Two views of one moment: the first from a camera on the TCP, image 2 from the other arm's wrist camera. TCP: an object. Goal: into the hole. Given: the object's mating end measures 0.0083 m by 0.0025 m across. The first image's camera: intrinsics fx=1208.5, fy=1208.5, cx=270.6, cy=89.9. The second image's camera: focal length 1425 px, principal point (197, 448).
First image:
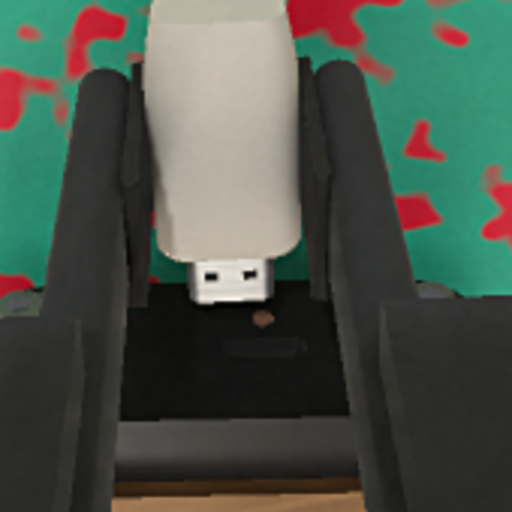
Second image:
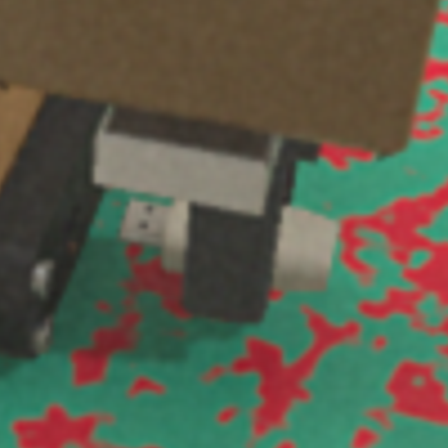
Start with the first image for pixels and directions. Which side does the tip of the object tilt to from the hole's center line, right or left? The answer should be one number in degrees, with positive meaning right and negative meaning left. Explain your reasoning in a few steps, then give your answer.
Tip at (232, 294)
30 mm back along its center line: (218, 19)
If it were straight, that would be at (222, 18)
The difference has a component of 3.8 px left
At about 11.72 px/mm, that's 3.8 / 11.72 = 0.3 mm
Its rear end leans asin(0.3 / 30) = 1° that way, so its tip points right
So: 1
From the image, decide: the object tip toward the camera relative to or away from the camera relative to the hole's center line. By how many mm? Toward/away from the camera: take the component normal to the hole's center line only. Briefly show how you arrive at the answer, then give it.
The first image: tip at (232, 294), hole at (262, 348)
The second image: tip at (124, 219), hole at (70, 225)
Let g be the gap along the axis, d the offset away from the first image's camera, and s the offset to the right in the first image
s ≈ -2.9 mm
In the first image it looks 5.2 mm out along the axis: 0.75 g + 0.66 d + 0.01 s = 5.2
In the second image it looks -2.4 mm across the axis (down is positive): 0.75 d + 0.66 s = -2.4
Solving: g = 7.5 mm, d = -0.6 mm
So: Toward, 0.6 mm
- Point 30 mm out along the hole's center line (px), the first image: (257, 89)
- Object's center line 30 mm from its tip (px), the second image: (323, 255)
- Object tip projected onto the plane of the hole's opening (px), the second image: (75, 210)
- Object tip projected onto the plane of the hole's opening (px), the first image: (234, 353)
